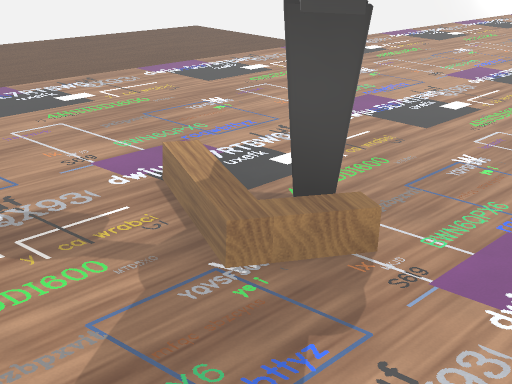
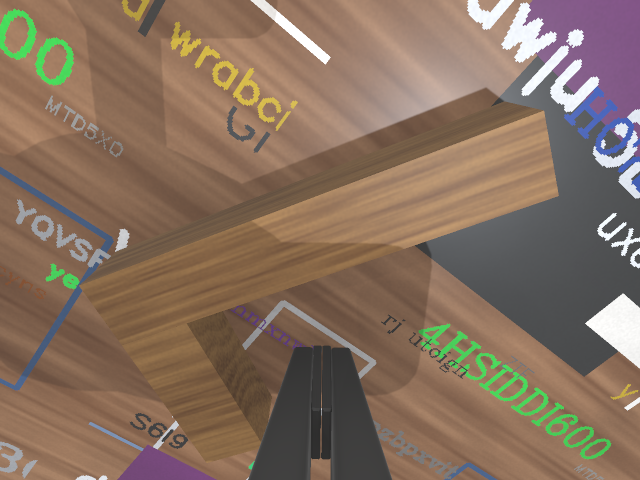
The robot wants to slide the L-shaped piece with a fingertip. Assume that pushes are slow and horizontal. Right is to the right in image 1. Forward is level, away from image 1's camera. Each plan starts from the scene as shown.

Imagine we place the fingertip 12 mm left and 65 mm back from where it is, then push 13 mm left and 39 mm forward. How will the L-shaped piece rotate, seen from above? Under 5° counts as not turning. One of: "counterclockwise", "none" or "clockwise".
none

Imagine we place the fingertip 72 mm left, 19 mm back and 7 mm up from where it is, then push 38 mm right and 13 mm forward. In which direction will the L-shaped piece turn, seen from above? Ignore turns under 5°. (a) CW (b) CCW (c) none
a

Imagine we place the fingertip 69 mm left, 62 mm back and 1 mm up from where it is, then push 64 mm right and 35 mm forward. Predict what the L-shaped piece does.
It slides, and turns counterclockwise by about 40° (seen from above).
